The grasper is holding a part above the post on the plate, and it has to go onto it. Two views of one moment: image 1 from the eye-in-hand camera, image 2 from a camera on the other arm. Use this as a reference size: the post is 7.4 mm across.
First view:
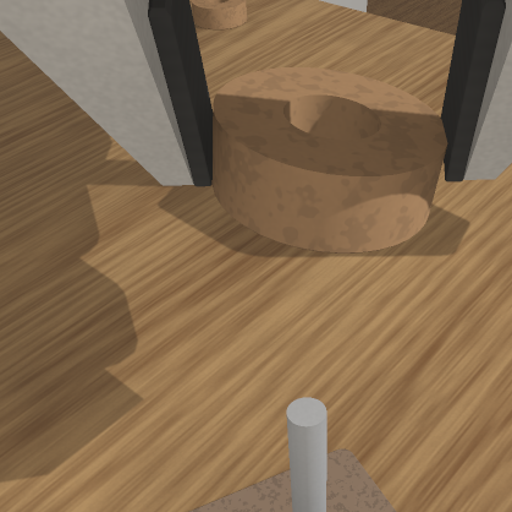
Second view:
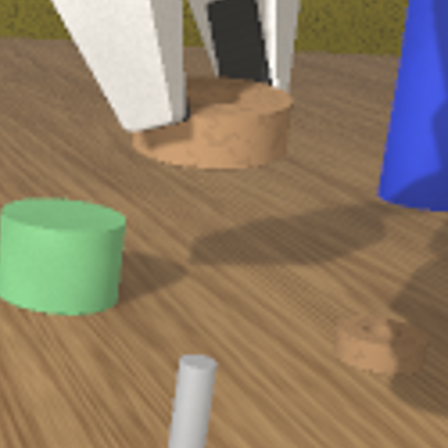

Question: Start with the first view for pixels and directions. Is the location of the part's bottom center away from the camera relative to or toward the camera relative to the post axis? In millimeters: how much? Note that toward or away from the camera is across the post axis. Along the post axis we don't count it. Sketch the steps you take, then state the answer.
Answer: The first view: bottom at (322, 192), post at (306, 411)
The second view: bottom at (208, 145), post at (198, 361)
Let g be the gap along the axis, d the offset away from the first view's camera, and s the offset to the right in the first view
s ≈ 3.0 mm
In the first view it looks 28.7 mm out along the axis: 0.69 g + 0.72 d - 0.01 s = 28.7
In the second view it looks 40.6 mm out along the axis: 0.93 g - 0.17 d - 0.33 s = 40.6
Solving: g = 44.3 mm, d = -2.5 mm
Answer: Toward, 2.5 mm

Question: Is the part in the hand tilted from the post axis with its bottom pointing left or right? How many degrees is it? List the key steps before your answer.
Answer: Bottom at (322, 192)
10 mm back along its center line: (332, 114)
If it were straight, that would be at (321, 114)
The difference has a component of 10.9 px right
At about 8.27 px/mm, that's 10.9 / 8.27 = 1.3 mm
Its rear end leans asin(1.3 / 10) = 7° that way, so its bottom points left
Answer: Left, 7°

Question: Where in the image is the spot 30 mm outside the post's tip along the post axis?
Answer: (302, 272)

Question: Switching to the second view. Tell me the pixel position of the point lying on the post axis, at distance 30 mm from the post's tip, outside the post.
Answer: (218, 218)

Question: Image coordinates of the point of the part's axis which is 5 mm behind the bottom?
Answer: (210, 120)

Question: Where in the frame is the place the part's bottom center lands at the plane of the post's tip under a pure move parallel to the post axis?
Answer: (179, 361)

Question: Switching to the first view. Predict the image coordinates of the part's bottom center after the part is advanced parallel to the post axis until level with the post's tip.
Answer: (323, 421)
